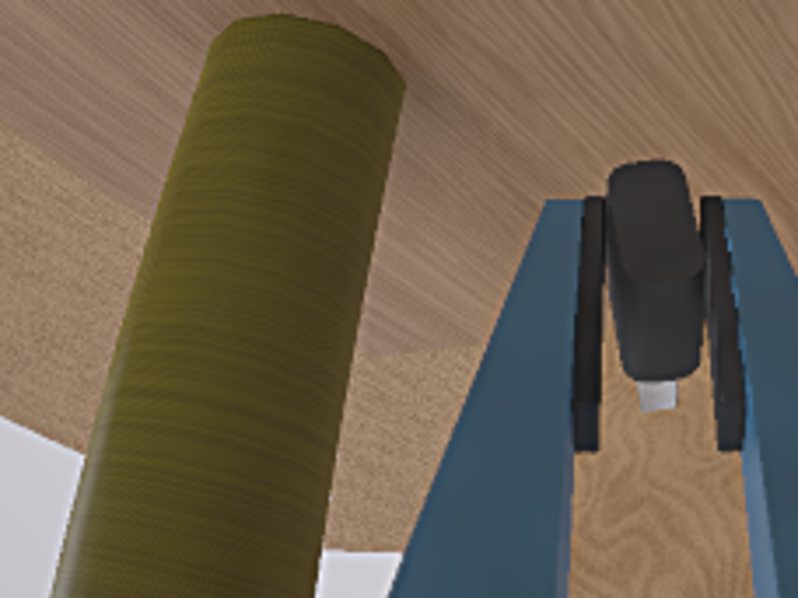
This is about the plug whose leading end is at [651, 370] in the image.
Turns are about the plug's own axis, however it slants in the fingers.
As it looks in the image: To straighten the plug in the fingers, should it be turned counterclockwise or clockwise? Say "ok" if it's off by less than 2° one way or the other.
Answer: clockwise
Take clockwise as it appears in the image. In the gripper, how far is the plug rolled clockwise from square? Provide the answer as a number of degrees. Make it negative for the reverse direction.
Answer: -9
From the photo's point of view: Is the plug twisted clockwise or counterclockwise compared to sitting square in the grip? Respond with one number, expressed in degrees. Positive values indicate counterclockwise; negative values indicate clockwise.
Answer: 9
